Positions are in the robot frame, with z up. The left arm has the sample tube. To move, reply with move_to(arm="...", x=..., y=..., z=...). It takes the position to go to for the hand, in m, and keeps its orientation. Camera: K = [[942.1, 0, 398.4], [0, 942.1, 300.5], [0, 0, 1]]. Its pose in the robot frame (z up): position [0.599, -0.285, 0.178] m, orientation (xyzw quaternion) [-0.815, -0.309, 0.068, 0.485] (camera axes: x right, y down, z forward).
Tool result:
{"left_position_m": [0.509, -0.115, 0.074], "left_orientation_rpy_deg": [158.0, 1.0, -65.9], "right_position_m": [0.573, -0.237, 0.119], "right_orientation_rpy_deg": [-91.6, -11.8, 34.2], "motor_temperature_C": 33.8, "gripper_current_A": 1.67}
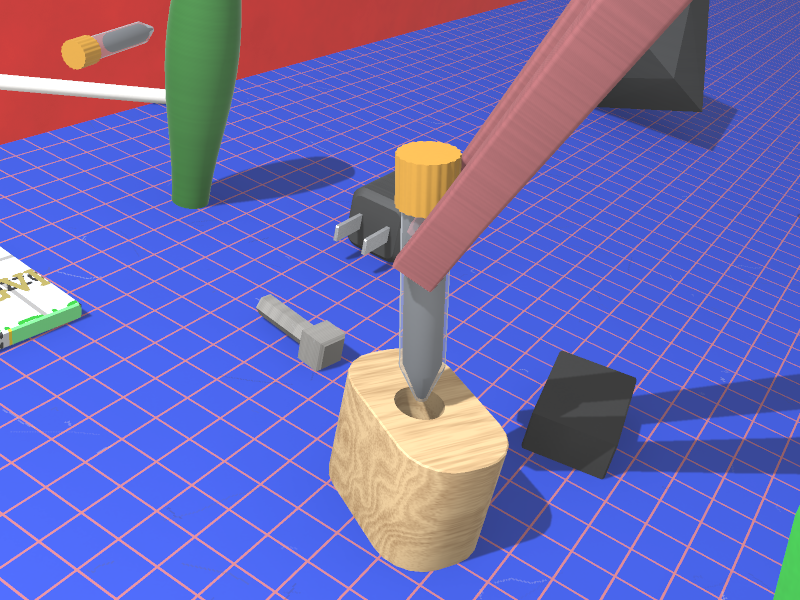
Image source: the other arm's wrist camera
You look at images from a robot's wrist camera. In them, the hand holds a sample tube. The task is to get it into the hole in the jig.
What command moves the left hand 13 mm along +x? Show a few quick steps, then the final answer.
Now at [0.509, -0.115, 0.074]
Move by [0.013, 0.000, 0.000]
x: 0.509 + 0.013 = 0.522
y: -0.115 + 0.000 = -0.115
z: 0.074 + 0.000 = 0.074
Answer: move_to(arm="left", x=0.522, y=-0.115, z=0.074)

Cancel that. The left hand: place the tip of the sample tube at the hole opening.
move_to(arm="left", x=0.510, y=-0.116, z=0.074)
